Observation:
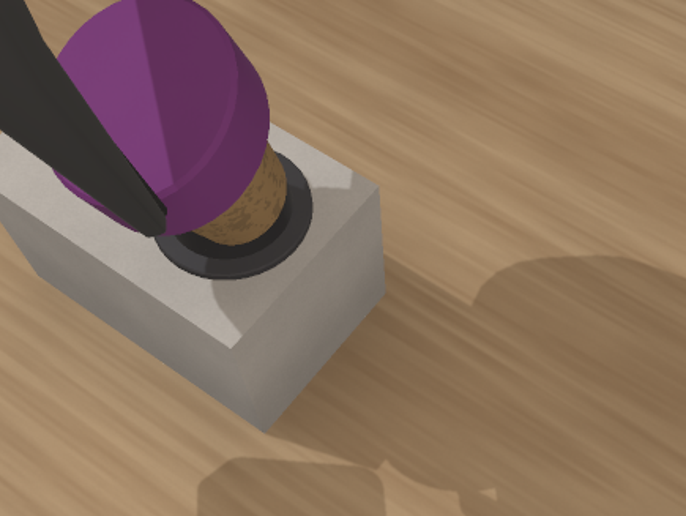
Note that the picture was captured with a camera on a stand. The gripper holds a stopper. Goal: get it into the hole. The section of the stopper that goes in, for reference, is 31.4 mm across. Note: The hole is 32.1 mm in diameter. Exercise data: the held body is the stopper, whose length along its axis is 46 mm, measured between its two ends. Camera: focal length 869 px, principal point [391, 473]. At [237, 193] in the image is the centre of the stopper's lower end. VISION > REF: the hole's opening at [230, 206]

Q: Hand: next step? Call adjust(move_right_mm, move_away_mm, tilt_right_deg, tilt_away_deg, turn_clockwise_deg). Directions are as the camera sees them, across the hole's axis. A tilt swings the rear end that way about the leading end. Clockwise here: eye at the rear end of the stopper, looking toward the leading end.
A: adjust(-2.6, 3.7, 18, 10, 0)
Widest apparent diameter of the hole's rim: 126 px
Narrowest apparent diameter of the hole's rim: 101 px
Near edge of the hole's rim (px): [245, 256]
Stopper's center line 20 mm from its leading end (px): [197, 156]
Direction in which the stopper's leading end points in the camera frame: [0.28, 0.10, 0.96]
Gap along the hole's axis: 8.3 mm
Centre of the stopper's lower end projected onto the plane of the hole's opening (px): [243, 215]
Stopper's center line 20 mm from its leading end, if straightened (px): [220, 133]
